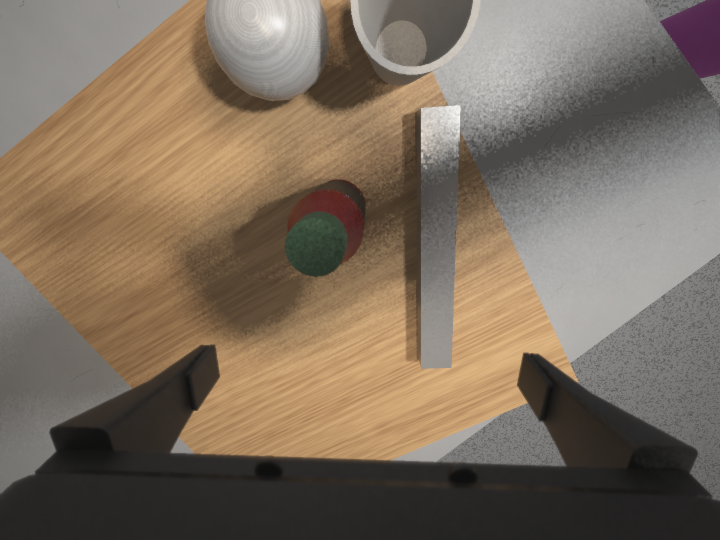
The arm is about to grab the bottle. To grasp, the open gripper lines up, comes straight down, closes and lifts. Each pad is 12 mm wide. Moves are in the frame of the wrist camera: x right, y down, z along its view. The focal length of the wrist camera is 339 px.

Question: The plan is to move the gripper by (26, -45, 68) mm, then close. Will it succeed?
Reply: No
